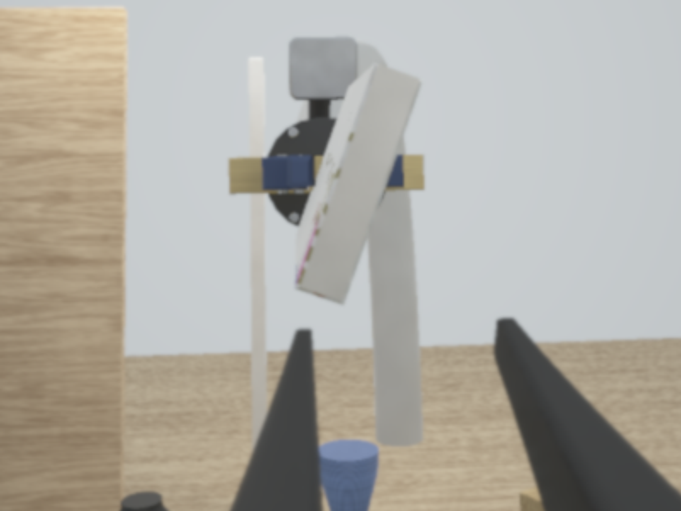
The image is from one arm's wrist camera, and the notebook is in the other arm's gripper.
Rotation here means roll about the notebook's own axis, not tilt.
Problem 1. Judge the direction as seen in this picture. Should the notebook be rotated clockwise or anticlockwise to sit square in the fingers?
anticlockwise
